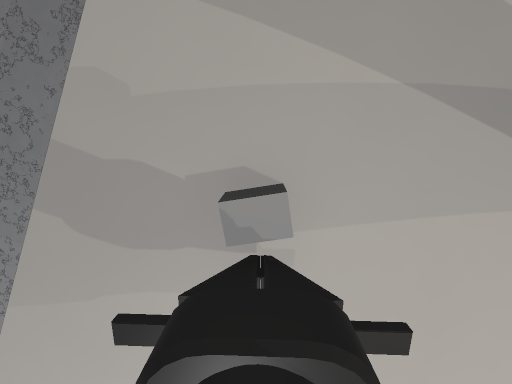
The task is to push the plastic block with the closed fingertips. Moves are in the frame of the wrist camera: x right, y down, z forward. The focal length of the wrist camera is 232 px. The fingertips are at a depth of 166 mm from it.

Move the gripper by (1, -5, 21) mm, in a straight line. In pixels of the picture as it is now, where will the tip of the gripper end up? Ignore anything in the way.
(260, 246)

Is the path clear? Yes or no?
No

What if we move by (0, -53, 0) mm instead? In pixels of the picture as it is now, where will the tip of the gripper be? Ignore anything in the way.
(260, 186)
